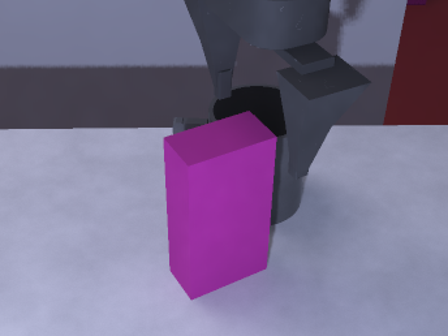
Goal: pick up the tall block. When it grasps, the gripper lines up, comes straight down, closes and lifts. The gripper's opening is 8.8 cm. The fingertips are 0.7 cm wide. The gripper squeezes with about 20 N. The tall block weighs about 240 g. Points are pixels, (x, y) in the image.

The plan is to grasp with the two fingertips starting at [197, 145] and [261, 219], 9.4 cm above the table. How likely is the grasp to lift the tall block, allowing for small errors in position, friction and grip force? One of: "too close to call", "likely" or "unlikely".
likely
